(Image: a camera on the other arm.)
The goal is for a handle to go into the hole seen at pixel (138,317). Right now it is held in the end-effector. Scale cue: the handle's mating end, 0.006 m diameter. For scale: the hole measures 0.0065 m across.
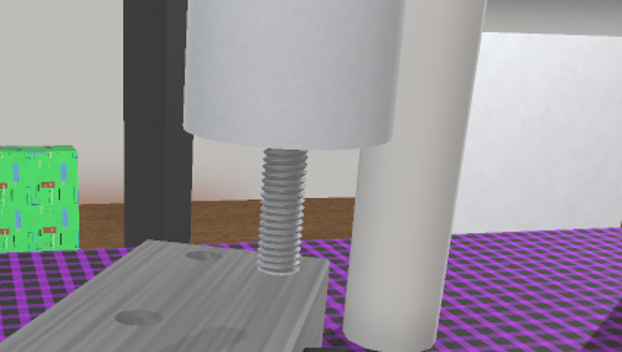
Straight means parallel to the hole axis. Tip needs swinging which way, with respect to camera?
Toward the camera.
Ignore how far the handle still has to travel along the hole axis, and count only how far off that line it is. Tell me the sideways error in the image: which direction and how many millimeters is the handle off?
Right, 18.5 mm
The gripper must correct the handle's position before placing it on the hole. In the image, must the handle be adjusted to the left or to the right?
To the left
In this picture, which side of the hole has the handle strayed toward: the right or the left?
It has strayed toward the right.
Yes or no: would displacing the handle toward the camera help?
Yes
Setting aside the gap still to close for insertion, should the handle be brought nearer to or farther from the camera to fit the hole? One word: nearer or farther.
nearer
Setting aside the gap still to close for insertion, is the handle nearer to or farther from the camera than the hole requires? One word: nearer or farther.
farther
